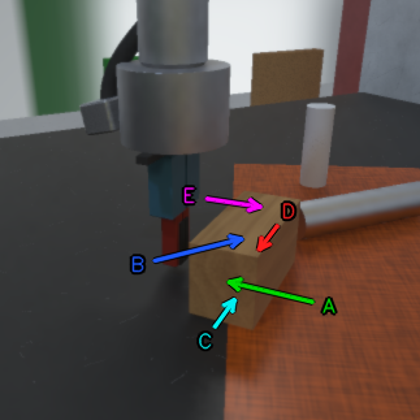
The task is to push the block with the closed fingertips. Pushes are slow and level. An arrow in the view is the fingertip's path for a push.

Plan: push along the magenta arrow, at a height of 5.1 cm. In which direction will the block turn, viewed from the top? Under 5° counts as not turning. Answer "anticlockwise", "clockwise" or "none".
clockwise

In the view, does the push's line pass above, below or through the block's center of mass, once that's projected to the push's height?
Above it

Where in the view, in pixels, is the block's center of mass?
(248, 253)

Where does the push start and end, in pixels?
From (207, 198) to (259, 206)
